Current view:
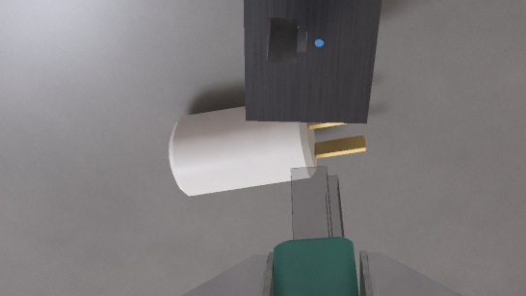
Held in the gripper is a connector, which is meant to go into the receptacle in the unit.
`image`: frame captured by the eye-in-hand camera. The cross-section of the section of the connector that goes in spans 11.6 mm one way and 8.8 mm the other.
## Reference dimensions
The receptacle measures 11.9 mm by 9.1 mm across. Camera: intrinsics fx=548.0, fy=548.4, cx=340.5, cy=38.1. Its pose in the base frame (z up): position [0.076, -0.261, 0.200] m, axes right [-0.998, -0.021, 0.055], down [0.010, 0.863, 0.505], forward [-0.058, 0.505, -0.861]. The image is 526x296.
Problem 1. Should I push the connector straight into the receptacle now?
No. Tilt the connector's rear end 3° left and 13° to the near side, pivoting on its tip. Roll it 3° clockwise, as seen from its rear end. Move the connector 6.4 mm left and 12.0 mm to the near side. Then push it straight in.

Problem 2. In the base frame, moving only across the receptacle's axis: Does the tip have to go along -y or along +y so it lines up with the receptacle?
-y

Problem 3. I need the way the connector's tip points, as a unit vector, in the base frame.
[0.04, -0.23, -0.97]

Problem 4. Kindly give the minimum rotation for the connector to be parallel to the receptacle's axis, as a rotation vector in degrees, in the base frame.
[14, 3, 0]

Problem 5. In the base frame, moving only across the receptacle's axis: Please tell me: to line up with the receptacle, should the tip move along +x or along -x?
+x

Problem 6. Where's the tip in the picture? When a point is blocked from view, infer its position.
[308, 183]

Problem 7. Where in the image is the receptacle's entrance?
[282, 41]

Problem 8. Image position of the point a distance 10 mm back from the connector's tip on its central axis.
[311, 233]

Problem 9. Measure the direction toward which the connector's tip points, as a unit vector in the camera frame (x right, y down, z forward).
[-0.09, -0.69, 0.72]

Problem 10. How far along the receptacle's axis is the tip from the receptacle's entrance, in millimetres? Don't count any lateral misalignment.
32.5 mm

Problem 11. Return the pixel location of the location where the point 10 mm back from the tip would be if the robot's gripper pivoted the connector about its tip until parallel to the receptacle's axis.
[309, 225]

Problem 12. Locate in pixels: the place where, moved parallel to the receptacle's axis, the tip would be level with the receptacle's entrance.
[308, 84]
